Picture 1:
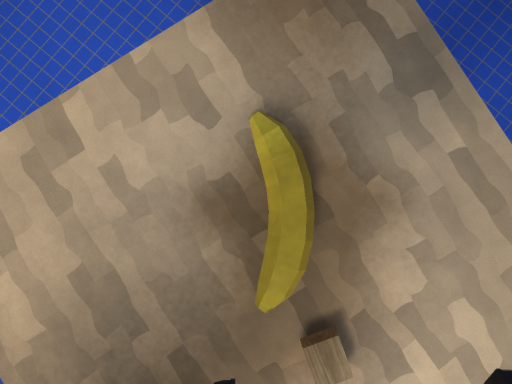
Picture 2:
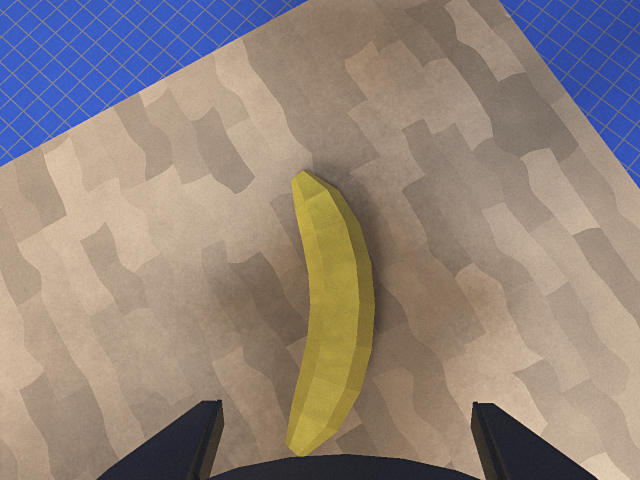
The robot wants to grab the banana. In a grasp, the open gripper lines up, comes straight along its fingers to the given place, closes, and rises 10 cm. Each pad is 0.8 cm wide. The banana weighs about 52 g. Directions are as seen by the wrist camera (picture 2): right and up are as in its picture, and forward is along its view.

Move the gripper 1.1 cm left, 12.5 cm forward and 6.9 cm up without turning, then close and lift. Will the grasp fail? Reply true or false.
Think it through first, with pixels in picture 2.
Open fingertips: [245, 183] and [376, 182]
Their height above the table: 1.7 cm
Way in: clear.
The fingers overlap it by 0.6 cm from their tips.
They meet a corner or a slope.
That's too steep for friction to hold.
Answer: true
